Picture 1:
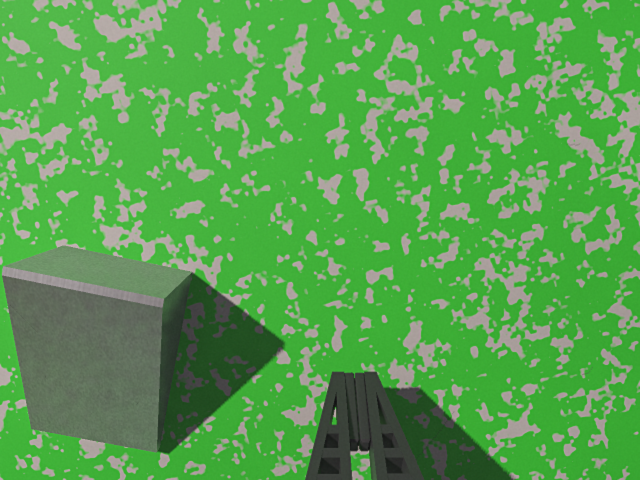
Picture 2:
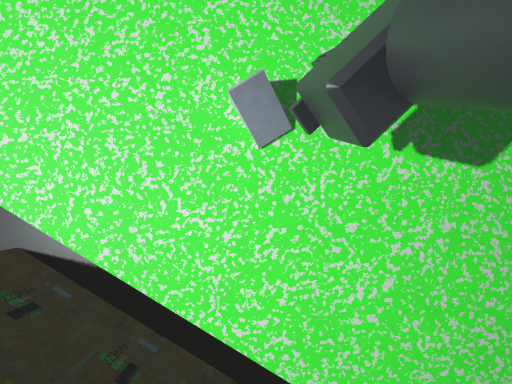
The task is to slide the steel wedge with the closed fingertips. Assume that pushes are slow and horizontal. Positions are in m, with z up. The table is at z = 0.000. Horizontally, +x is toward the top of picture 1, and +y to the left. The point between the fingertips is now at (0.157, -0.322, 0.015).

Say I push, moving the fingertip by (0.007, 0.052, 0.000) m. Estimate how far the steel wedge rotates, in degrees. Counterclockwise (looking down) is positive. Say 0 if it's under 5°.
0

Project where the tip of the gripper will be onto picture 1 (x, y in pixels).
(140, 349)

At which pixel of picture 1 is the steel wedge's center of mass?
(103, 337)

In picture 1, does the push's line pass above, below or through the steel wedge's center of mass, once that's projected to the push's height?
Through it

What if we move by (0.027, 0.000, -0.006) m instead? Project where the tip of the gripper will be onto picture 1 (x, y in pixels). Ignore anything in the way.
(352, 265)

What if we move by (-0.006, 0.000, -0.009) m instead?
(350, 385)

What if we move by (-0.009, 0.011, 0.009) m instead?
(310, 430)
